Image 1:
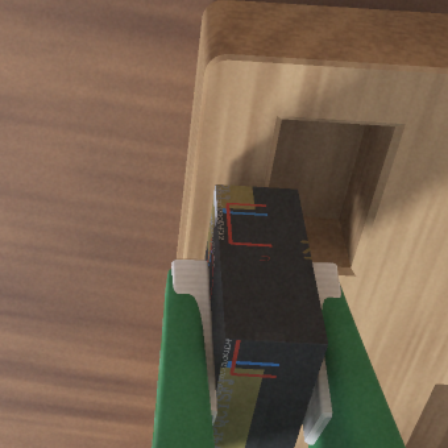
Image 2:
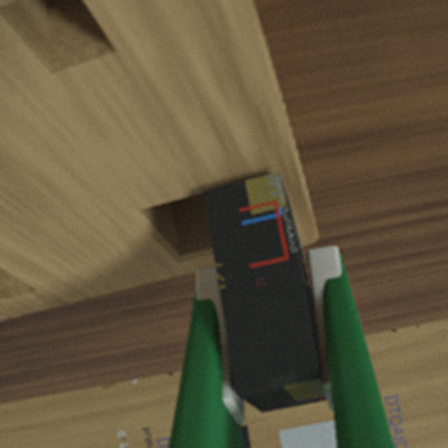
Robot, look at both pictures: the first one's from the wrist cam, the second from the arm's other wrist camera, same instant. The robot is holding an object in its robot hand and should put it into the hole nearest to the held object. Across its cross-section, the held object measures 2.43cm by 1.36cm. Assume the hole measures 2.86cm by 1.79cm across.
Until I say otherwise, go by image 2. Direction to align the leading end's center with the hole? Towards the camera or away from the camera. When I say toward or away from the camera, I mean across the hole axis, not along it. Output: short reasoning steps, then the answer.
Image 2: leading end at (253, 209), hole at (203, 228)
Image 1: leading end at (245, 244), hole at (319, 202)
Let g be the gap along the axis, d the offset away from image 2's camera, and s the offset to the right in image 2
s ≈ 10.3 mm
In image 2 it looks -1.8 mm out along the axis: 0.92 g + 0.39 d - 0.02 s = -1.8
In image 1 it looks 3.9 mm out along the axis: 0.58 g - 0.7 d - 0.41 s = 3.9
Solving: g = 2.4 mm, d = -9.7 mm
Final answer: Away
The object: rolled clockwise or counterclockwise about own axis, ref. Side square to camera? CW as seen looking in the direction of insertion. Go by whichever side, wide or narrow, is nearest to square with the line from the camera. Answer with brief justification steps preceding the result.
Across its leading end, its midline runs from (219, 217) to (289, 200)
Square to the camera, that would run from (218, 216) to (289, 202)
So it's rolled about 6° counterclockwise
Final answer: Counterclockwise
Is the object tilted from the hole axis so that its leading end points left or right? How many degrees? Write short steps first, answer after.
Leading end at (253, 209)
30 mm back along its center line: (282, 365)
If it were straight, that would be at (285, 365)
The difference has a component of 2.4 px left
At about 5.75 px/mm, that's 2.4 / 5.75 = 0.4 mm
Its rear end leans asin(0.4 / 30) = 1° that way, so its leading end points right
Final answer: Right, 1°
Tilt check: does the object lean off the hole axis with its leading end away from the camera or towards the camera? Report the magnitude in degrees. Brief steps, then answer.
If it were straight, the object would be seen about 66° from end-on
It's seen about 65° from end-on
Its rear end leans 66 - 65 = 1° towards the camera, so its leading end points away from the camera
Final answer: Away, 1°
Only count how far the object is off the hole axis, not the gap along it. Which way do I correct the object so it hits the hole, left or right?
left
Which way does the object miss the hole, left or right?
right
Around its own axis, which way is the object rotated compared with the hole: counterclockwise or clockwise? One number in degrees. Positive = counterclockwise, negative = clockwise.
0
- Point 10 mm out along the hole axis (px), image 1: (327, 238)
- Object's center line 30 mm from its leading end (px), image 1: (258, 371)
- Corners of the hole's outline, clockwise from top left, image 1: (282, 122), (396, 129), (351, 271), (254, 265)
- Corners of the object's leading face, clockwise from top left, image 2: (202, 190), (279, 171), (297, 225), (232, 240)
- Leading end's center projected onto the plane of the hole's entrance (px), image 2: (251, 198)
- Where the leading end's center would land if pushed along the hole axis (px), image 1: (244, 236)
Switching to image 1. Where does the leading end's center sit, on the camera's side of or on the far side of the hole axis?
Far side
